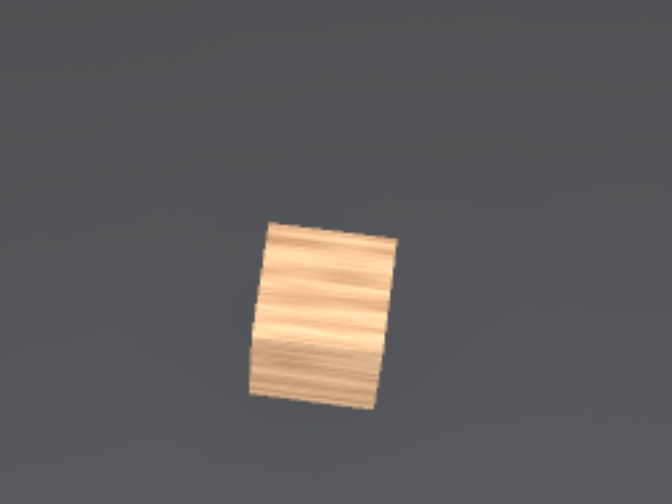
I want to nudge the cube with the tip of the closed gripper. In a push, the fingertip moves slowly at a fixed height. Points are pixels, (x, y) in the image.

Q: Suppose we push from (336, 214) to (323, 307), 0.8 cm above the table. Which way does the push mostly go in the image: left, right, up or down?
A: down

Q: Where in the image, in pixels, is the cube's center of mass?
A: (321, 317)

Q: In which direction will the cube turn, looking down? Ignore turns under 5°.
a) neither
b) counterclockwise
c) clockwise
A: a
